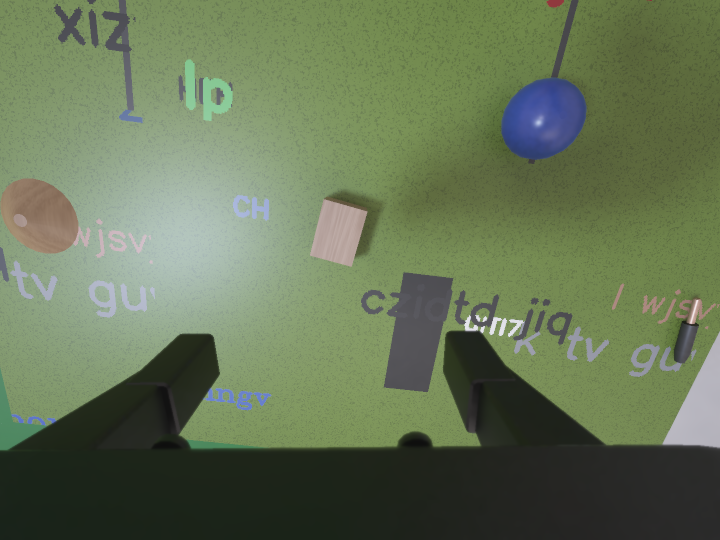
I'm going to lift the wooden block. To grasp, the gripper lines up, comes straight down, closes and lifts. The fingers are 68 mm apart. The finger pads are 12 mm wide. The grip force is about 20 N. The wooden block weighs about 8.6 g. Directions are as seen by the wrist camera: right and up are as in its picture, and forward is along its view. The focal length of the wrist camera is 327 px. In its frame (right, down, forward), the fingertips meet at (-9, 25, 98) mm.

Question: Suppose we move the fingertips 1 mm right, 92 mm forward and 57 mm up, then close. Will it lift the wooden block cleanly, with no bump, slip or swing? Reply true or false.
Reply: true

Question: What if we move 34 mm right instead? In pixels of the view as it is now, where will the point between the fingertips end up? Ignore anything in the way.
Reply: (442, 353)

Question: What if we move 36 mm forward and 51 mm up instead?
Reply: (338, 205)

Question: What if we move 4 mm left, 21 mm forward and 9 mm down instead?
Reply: (323, 364)

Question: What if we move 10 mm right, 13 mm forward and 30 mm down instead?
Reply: (363, 432)

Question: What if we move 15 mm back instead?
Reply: (325, 369)

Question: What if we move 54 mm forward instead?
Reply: (340, 324)

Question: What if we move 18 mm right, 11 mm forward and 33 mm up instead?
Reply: (386, 246)

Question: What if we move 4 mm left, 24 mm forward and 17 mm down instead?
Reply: (326, 382)
